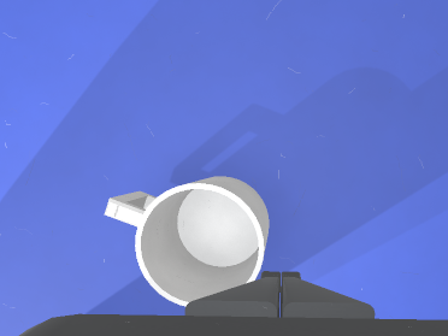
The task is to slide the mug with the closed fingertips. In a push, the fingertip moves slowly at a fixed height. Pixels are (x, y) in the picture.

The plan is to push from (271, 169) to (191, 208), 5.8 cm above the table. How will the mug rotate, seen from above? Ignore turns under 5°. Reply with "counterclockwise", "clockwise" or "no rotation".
counterclockwise
